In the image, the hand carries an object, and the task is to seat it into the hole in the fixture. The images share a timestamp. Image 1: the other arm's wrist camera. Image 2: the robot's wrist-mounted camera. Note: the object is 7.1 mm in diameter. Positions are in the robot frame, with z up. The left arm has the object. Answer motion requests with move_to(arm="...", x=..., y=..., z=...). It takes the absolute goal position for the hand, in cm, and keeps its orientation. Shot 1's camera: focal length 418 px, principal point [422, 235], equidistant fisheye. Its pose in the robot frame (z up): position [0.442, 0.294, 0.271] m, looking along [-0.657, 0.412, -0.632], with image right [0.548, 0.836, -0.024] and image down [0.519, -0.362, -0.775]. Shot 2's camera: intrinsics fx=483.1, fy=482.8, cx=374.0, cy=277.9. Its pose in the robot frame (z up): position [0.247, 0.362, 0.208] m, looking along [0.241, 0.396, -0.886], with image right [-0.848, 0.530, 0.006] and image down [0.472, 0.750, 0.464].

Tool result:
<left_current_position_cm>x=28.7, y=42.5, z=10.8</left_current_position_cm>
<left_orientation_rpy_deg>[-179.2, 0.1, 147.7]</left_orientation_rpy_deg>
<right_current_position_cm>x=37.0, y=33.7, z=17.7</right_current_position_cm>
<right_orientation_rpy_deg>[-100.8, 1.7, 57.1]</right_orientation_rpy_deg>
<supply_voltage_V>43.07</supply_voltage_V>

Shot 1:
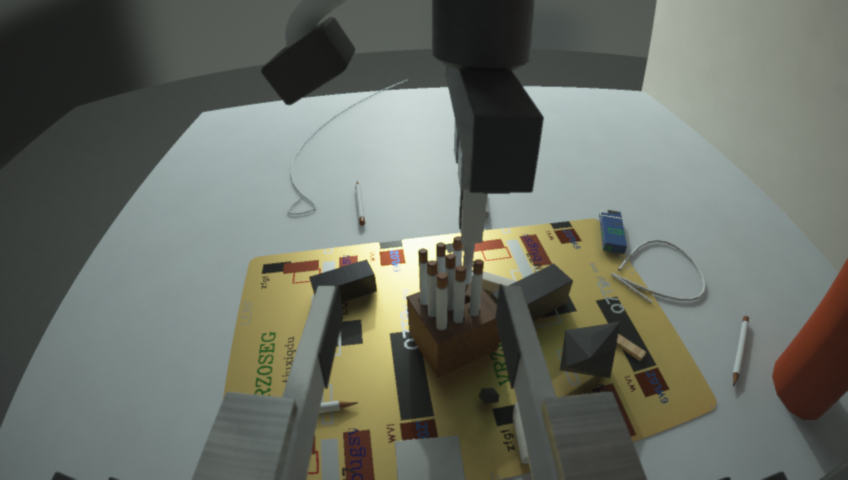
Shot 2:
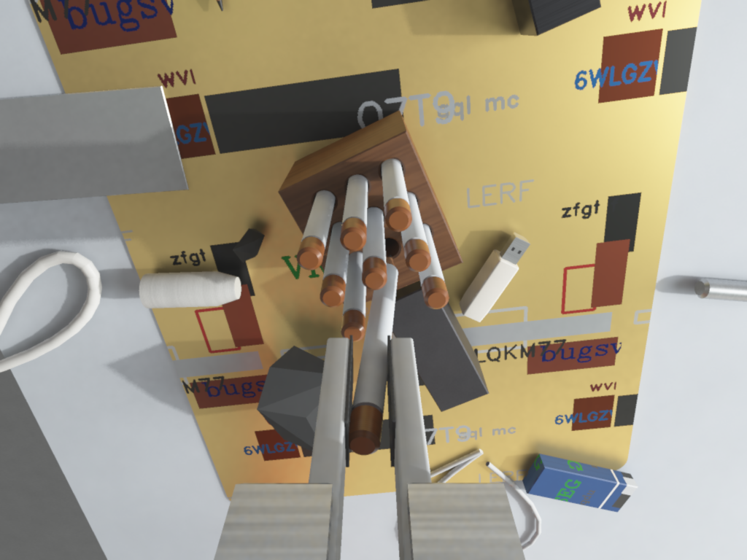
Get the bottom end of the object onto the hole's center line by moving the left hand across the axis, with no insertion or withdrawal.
move_to(arm="left", x=28.7, y=42.5, z=10.8)

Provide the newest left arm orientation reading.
[-179.2, 0.1, 147.7]

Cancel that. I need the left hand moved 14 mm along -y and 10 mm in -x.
move_to(arm="left", x=27.7, y=41.1, z=10.8)
